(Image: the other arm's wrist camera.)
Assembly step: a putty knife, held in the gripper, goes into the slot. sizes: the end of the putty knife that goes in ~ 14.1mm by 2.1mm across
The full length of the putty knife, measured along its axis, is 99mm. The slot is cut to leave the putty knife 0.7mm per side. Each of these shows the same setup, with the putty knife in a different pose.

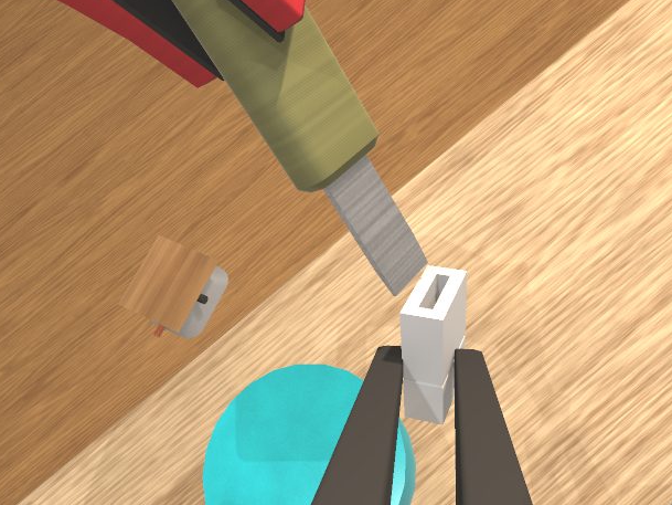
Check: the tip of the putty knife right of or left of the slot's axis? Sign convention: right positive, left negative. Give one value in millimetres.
-5.8
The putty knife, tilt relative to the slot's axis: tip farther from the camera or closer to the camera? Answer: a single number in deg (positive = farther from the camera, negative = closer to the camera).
-7
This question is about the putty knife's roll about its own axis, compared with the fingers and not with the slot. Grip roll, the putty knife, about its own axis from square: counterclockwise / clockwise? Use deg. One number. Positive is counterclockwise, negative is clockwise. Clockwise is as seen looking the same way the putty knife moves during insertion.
-18

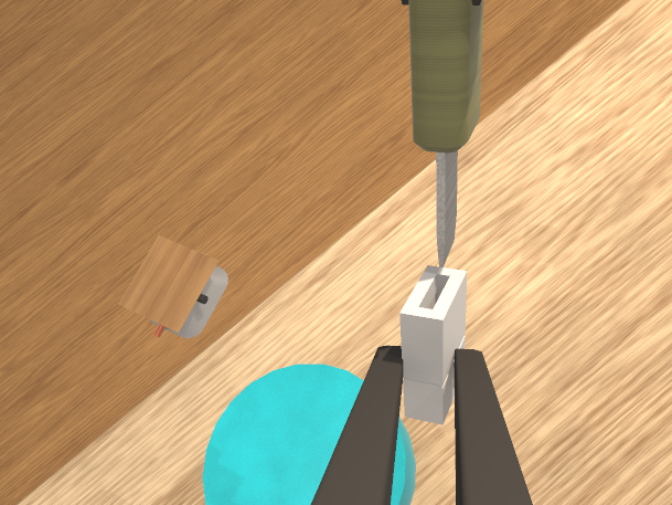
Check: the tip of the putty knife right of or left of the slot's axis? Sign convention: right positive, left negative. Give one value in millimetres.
3.1
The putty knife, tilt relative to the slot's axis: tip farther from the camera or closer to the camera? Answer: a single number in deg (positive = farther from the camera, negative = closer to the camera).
2

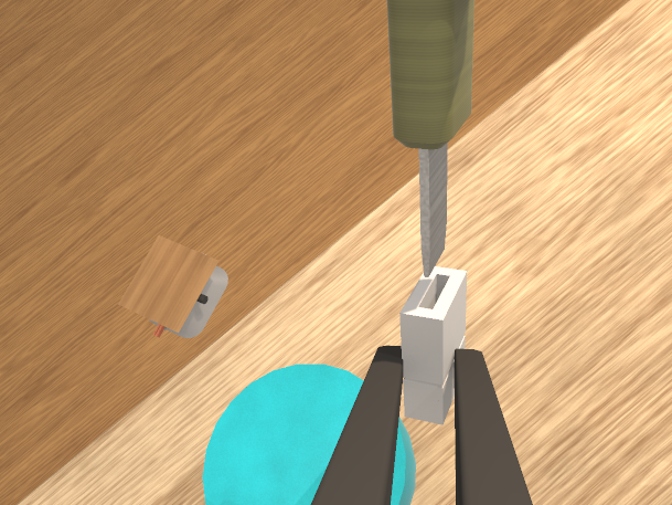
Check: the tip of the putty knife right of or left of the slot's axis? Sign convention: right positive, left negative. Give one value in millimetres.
0.0
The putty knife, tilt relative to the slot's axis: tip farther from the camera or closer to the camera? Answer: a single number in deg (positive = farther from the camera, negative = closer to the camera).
0

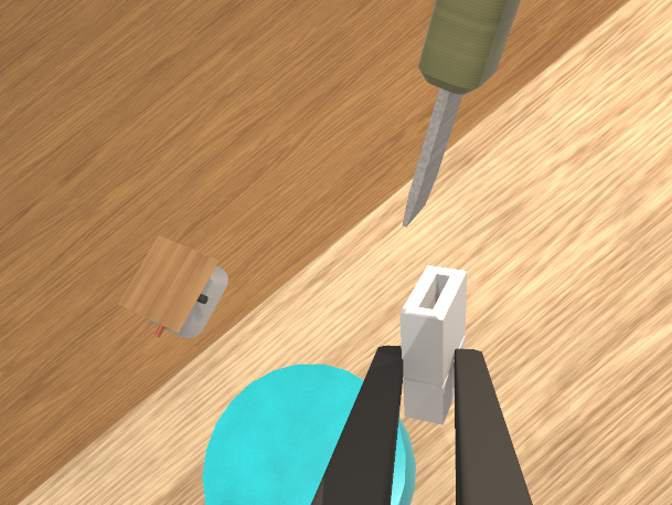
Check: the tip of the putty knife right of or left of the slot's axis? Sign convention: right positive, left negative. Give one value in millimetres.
-4.6
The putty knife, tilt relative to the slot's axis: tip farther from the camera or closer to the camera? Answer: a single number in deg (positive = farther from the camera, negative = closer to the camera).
2

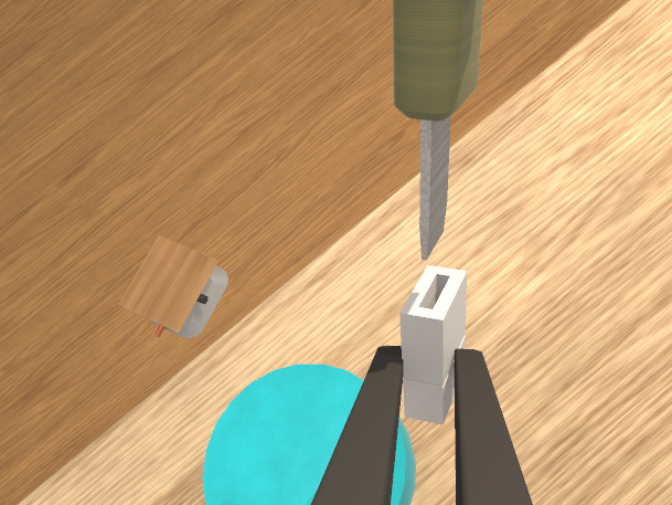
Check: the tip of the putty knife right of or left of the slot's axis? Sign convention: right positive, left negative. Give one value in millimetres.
-0.4
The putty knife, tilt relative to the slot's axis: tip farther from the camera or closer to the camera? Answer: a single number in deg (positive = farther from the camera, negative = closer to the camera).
1

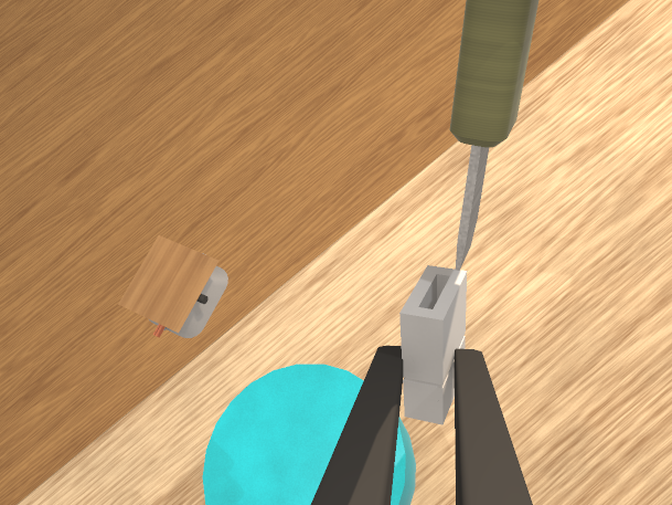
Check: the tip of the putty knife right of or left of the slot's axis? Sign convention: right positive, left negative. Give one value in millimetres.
7.0
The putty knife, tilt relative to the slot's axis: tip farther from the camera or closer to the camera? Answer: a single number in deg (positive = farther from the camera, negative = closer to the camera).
-2

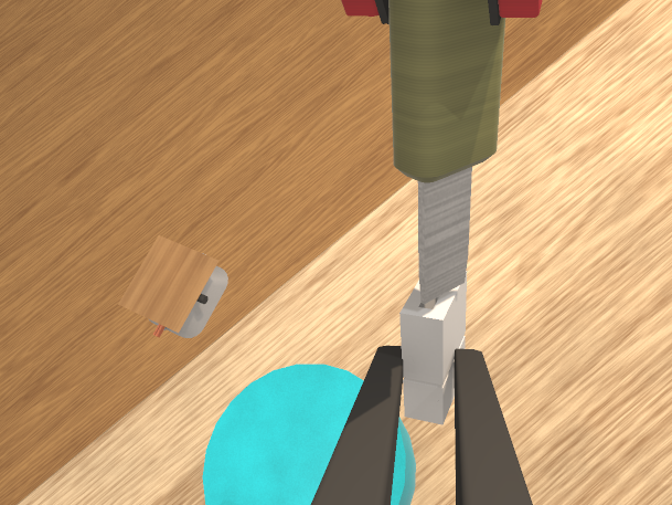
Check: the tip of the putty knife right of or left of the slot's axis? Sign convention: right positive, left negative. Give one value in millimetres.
2.1
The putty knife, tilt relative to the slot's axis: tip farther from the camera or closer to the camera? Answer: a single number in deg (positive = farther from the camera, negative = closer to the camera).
0

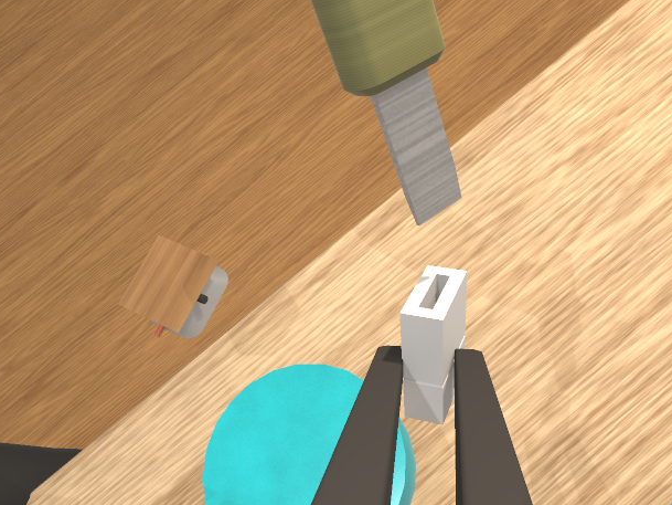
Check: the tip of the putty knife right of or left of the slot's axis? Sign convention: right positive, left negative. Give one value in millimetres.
1.3
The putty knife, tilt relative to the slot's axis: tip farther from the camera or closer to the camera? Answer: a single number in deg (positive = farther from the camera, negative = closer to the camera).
-1
